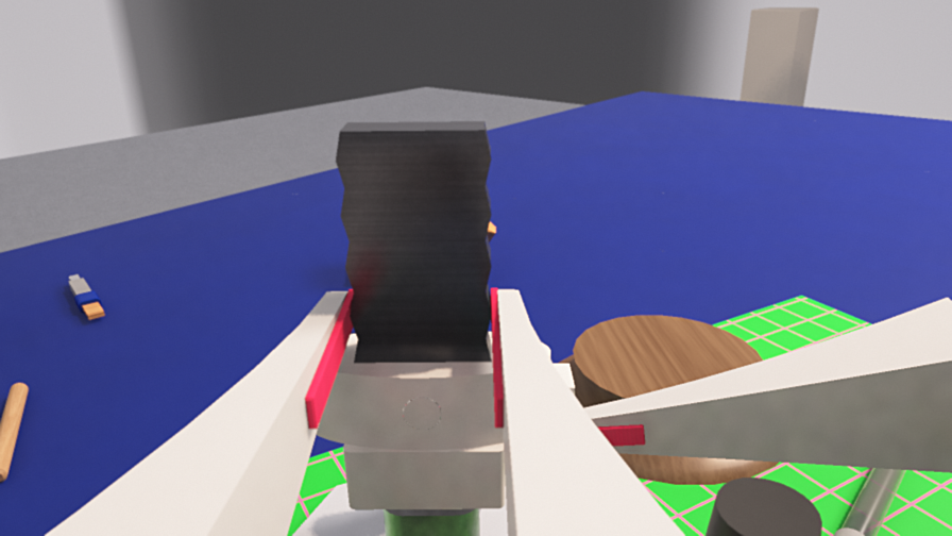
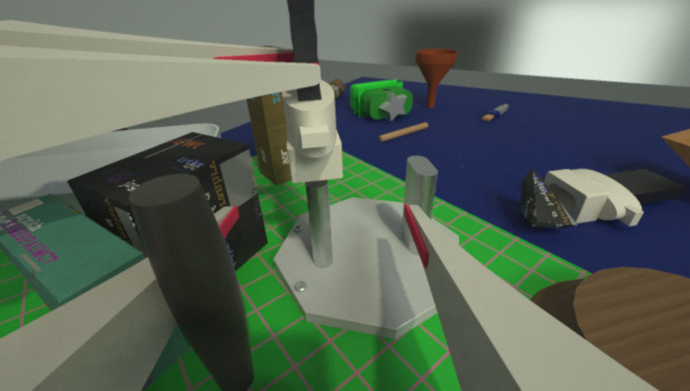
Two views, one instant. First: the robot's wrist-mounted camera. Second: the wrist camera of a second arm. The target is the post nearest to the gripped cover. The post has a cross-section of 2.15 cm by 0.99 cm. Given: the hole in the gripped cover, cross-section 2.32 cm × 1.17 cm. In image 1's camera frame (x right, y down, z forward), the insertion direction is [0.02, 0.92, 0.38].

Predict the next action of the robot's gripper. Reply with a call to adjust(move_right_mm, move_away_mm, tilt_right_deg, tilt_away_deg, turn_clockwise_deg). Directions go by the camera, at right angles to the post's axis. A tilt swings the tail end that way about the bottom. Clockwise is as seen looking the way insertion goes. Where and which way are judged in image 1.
adjust(0.0, -0.1, 0, 0, 0)
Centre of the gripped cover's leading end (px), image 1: [429, 476]
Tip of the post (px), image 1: [431, 499]
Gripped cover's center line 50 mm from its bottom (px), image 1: [420, 265]
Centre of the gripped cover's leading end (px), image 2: [314, 163]
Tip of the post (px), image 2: [315, 175]
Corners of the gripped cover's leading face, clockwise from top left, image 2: [290, 150], [333, 146], [343, 178], [291, 184]
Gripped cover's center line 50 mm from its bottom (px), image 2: [302, 37]
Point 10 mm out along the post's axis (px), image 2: [313, 155]
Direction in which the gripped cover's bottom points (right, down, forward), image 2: [0.03, 0.85, 0.53]
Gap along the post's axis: 6 mm
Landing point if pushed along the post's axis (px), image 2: [315, 175]
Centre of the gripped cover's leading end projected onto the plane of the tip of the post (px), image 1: [430, 499]
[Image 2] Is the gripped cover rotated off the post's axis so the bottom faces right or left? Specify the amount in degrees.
0°
